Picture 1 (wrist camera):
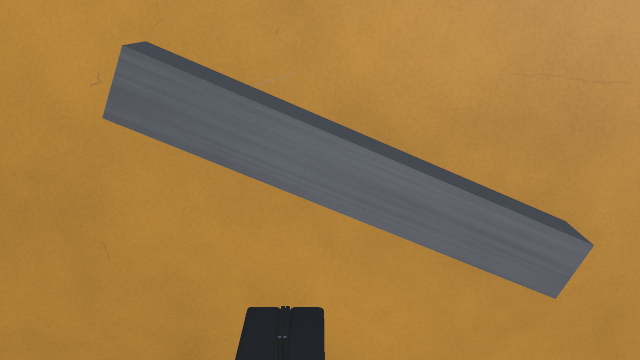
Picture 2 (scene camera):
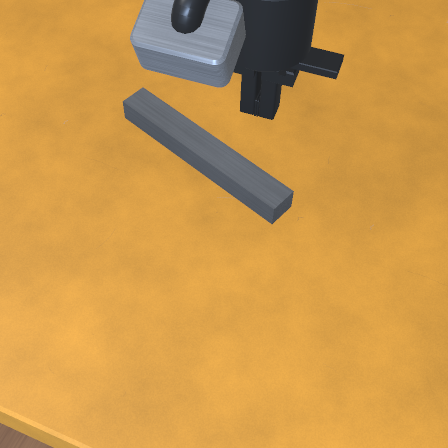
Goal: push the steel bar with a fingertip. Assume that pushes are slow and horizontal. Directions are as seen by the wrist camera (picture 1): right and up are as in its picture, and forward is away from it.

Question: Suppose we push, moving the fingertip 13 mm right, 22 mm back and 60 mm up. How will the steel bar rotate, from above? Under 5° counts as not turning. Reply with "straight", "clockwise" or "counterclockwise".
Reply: clockwise

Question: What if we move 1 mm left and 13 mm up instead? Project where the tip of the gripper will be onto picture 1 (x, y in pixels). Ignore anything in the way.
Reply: (282, 287)
